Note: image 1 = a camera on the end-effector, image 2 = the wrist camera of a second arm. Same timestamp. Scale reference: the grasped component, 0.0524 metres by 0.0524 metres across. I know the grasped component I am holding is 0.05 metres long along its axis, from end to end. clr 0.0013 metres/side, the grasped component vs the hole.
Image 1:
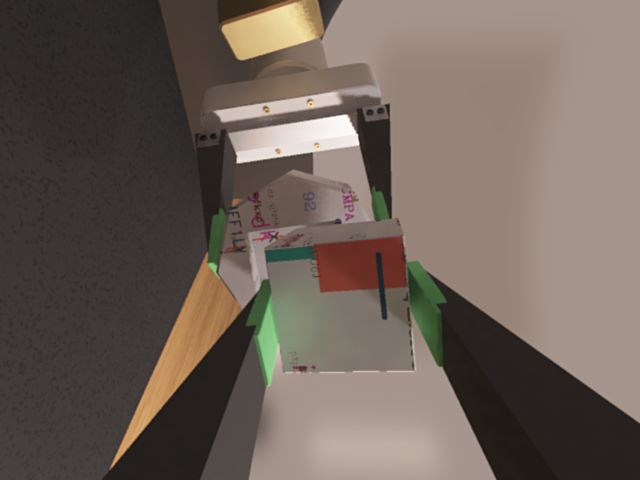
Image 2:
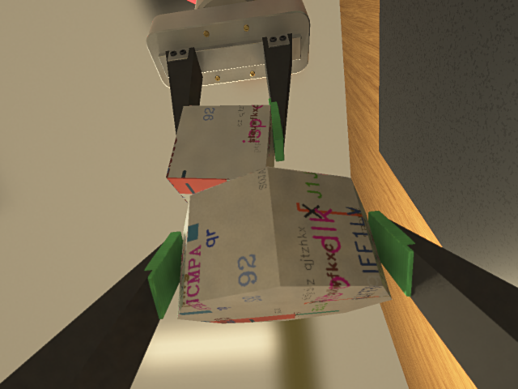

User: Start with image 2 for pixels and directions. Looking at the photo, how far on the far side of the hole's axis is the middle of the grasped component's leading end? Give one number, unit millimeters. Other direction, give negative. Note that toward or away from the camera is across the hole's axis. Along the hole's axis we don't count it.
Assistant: 1

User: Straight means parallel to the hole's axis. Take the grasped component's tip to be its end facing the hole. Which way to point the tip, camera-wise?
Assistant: Toward the camera.

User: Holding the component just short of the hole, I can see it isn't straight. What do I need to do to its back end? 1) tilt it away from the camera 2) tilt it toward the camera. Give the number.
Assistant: 1

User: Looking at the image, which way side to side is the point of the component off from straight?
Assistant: Left

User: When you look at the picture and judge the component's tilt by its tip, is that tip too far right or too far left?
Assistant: The tip is too far left.
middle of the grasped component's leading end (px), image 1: (351, 273)
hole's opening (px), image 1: (300, 272)
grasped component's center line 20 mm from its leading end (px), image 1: (347, 285)
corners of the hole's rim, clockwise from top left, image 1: (244, 233), (341, 219), (353, 310), (262, 321)
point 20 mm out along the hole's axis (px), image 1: (297, 285)
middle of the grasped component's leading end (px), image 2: (224, 199)
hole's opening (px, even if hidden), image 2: (274, 222)
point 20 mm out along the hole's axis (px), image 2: (271, 192)
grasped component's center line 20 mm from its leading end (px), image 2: (228, 170)
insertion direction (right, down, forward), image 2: [0.07, 0.86, -0.51]
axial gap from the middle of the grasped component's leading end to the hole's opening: 17 mm
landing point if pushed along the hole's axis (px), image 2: (225, 226)
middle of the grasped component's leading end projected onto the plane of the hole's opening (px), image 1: (348, 262)

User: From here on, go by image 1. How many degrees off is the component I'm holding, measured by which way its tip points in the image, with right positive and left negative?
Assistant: 10°
